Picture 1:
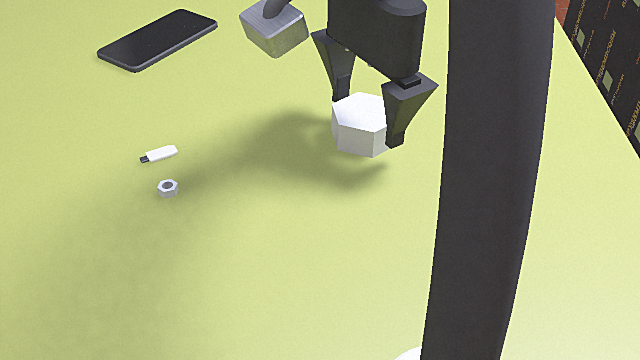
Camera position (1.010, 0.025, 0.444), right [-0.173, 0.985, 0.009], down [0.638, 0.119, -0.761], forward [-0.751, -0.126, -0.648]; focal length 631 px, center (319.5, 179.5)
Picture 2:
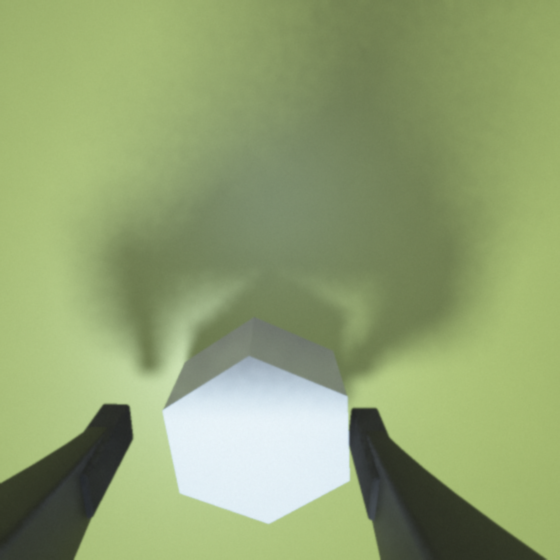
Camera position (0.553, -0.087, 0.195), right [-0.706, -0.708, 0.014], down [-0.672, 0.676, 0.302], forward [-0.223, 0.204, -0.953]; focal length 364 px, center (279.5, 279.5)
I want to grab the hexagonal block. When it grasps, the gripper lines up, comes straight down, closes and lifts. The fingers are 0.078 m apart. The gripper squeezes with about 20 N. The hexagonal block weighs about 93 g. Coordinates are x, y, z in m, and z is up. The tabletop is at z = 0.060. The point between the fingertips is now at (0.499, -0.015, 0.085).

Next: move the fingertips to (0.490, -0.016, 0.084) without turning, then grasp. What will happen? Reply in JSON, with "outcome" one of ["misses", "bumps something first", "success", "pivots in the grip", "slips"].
{"outcome": "success"}
